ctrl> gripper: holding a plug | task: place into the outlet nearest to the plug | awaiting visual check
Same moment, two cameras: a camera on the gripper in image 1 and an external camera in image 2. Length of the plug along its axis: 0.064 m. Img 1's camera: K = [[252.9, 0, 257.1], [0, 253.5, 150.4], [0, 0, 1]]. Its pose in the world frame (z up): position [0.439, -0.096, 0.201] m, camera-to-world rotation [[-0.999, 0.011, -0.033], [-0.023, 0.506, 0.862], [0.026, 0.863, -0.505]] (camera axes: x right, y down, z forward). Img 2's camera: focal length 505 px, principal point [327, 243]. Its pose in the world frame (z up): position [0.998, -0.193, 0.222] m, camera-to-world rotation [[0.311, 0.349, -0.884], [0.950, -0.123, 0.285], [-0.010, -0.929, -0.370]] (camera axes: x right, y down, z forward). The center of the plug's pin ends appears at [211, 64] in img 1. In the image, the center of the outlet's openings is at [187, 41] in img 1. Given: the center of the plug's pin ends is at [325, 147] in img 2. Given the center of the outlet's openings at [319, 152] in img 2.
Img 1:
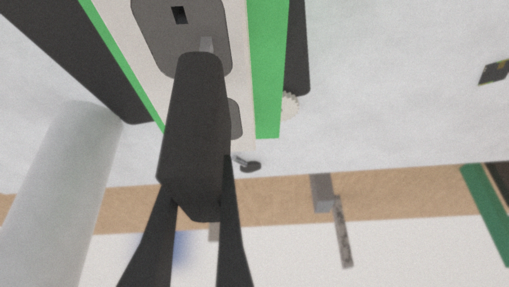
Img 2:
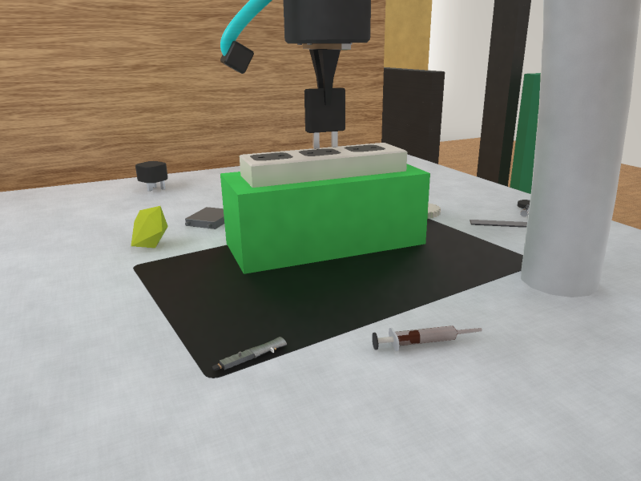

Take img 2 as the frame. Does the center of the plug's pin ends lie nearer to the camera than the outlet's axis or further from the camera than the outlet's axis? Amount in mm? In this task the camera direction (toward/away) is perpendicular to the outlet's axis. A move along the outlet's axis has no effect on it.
Further, 11 mm

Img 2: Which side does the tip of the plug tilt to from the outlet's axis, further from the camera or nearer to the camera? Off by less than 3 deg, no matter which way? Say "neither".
neither

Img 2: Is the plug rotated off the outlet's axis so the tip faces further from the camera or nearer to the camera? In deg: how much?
0 deg

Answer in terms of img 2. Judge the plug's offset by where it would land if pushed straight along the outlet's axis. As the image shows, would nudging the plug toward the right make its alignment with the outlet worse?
Yes
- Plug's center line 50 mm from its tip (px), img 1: [202, 165]
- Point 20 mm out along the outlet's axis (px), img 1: [181, 75]
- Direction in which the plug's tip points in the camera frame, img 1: [-0.03, -0.86, 0.51]
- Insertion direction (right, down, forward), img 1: [-0.03, -0.86, 0.51]
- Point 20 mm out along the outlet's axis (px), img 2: [319, 134]
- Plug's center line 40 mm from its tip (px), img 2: [325, 111]
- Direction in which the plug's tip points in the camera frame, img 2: [0.01, 0.93, 0.37]
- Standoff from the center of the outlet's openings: 3 mm
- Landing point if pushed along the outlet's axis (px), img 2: [325, 150]
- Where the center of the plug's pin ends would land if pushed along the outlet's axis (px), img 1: [212, 60]
